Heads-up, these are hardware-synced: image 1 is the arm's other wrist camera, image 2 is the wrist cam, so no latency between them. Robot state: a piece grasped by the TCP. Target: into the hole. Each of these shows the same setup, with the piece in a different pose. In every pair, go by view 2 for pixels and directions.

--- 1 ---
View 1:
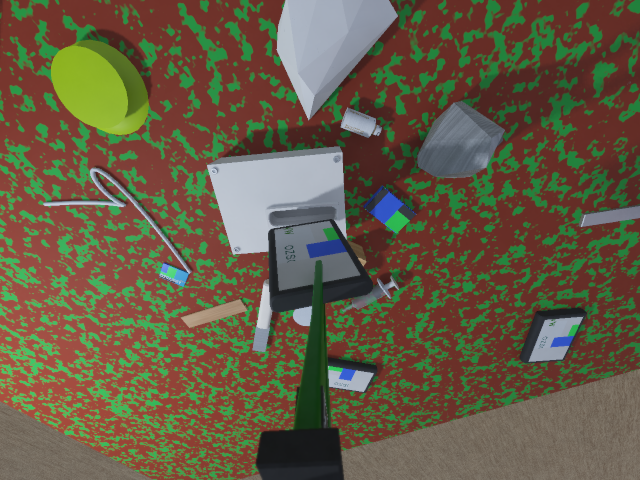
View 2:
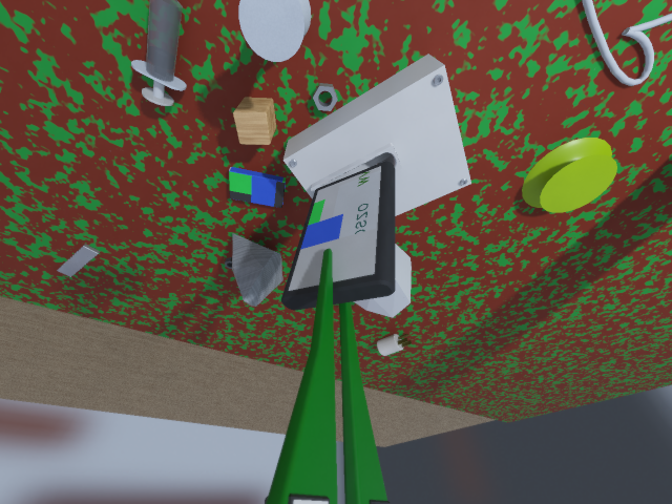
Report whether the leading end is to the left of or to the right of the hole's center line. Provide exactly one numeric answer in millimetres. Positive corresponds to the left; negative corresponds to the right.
+2
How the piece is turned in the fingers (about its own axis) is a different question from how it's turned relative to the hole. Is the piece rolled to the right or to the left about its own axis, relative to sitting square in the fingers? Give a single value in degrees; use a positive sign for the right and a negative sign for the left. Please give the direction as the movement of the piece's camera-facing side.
0
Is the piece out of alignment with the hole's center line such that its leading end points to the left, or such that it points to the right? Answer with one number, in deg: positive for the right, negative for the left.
+10
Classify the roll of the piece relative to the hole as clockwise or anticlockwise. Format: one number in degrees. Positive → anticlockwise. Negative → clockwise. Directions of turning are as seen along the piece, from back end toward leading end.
0
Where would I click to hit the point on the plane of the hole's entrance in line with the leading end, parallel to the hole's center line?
(351, 171)

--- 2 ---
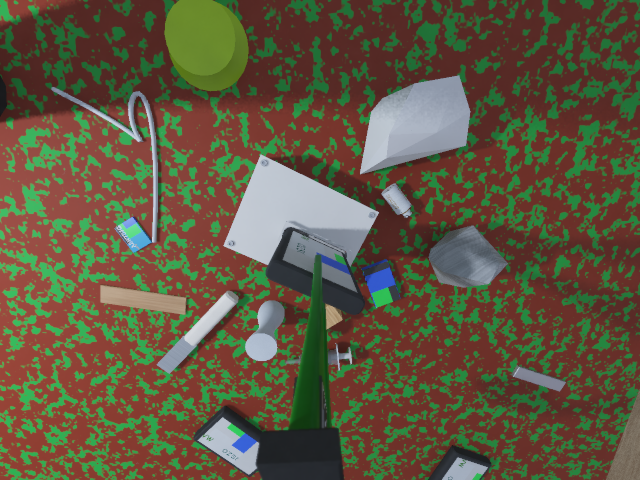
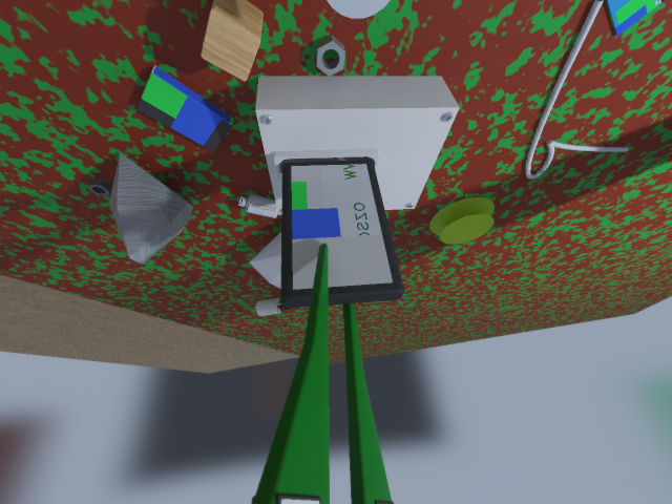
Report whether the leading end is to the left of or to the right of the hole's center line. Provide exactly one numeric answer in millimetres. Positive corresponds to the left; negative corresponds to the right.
-1
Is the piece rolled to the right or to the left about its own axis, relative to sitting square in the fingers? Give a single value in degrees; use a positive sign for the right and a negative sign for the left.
+31
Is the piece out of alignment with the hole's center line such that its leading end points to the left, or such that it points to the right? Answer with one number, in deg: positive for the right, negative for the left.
0
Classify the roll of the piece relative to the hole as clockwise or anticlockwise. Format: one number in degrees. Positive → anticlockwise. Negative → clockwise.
0
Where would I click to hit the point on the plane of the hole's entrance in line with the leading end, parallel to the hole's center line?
(328, 167)

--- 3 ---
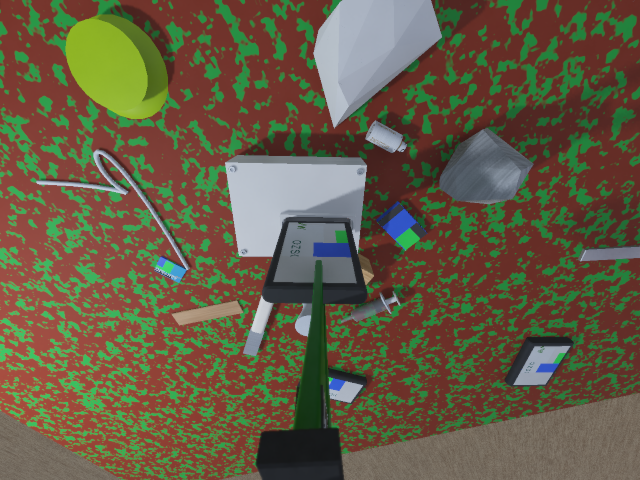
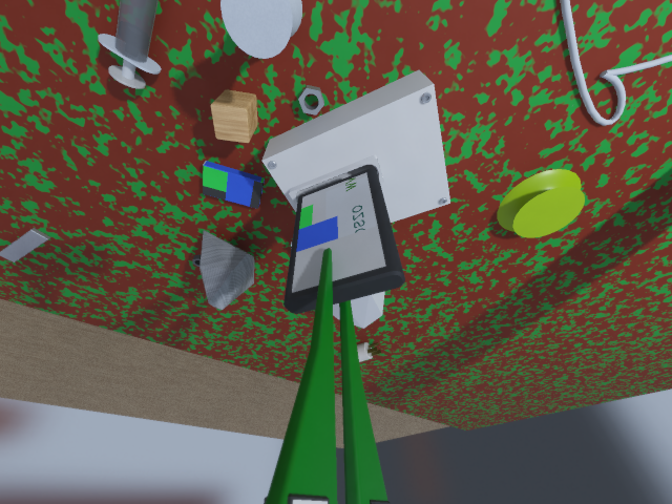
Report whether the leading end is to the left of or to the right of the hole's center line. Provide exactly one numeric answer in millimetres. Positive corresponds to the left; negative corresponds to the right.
-1
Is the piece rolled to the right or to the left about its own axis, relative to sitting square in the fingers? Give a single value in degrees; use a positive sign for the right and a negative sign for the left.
+6
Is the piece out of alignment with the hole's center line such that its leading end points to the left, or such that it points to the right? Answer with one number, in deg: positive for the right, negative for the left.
0
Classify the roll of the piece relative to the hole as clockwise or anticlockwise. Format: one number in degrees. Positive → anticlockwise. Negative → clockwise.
0
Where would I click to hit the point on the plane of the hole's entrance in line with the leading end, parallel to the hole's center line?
(336, 186)
